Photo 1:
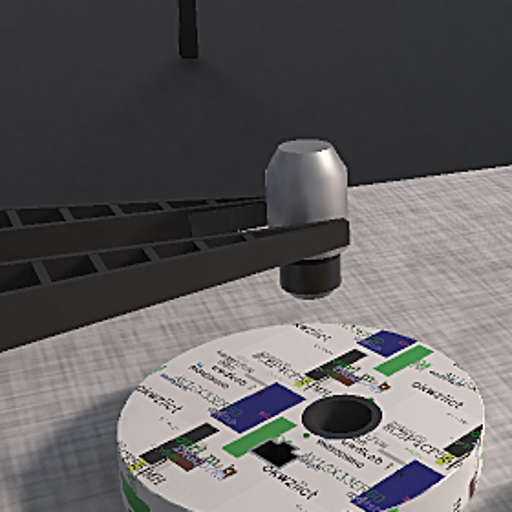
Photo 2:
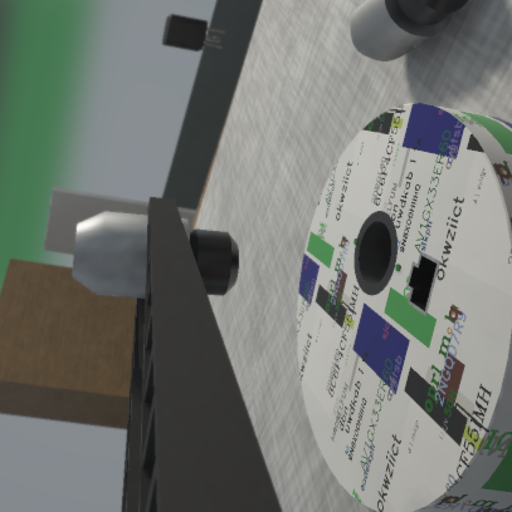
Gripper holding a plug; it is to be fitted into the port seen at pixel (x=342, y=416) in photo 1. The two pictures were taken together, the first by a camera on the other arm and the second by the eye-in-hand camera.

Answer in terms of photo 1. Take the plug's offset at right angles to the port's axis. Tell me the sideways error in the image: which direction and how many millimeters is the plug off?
Left, 9 mm
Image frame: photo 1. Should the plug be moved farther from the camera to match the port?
No
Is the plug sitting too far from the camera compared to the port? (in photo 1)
Yes
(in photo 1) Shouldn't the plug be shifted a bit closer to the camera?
Yes
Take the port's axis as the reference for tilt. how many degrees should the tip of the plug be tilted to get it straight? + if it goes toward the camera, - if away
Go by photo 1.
-4°
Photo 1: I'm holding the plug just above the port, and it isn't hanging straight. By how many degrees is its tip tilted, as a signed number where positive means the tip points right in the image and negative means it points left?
2°
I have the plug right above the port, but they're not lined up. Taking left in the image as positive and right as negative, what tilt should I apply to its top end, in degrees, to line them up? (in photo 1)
-2°
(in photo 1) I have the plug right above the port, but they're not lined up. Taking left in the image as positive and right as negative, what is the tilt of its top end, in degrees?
2°
